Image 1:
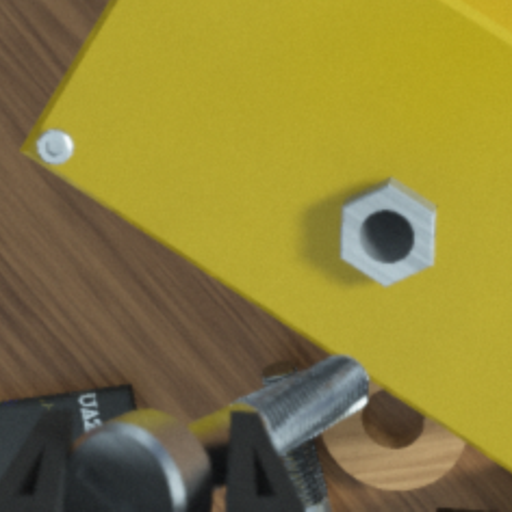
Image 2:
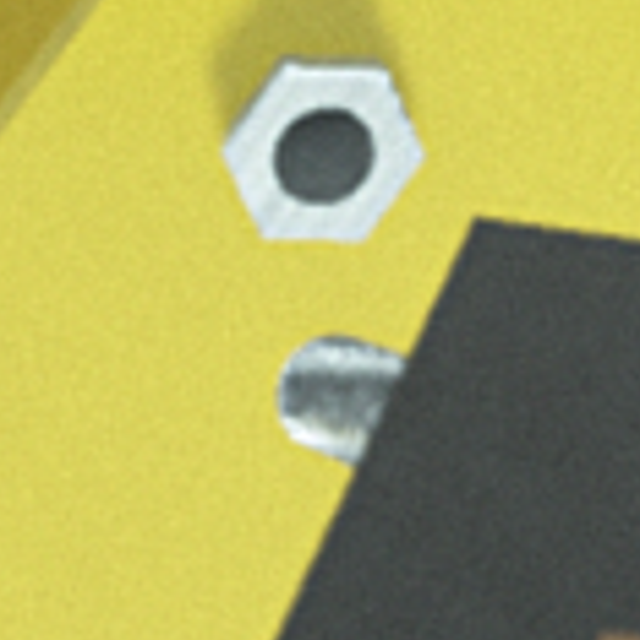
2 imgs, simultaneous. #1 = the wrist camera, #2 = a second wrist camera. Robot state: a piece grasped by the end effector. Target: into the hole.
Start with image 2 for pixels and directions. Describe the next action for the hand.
Tilt the piece's rear end 15° left and 14° to the far side, pivoting on its tip. Shift the piece 2.5 mm right and 0.8 mm to the far side. Then slide it straight in.
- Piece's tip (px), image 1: (344, 383)
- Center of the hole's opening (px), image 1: (386, 236)
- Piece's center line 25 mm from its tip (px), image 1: (257, 428)
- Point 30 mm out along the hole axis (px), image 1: (364, 307)
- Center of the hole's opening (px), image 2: (324, 156)
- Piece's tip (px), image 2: (328, 389)
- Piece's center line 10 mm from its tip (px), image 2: (369, 406)
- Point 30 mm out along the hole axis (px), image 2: (346, 286)
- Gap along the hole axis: 49.3 mm
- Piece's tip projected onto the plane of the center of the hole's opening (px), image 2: (294, 154)
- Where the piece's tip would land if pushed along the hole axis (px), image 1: (385, 252)
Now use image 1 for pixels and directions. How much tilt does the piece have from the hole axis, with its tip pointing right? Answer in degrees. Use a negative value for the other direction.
19
